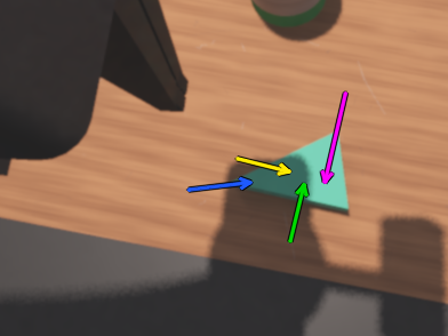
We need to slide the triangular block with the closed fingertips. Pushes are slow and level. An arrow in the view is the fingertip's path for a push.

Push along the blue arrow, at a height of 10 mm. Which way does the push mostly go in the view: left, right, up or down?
right

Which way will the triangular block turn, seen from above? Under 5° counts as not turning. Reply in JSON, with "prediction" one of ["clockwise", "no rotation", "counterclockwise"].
{"prediction": "no rotation"}
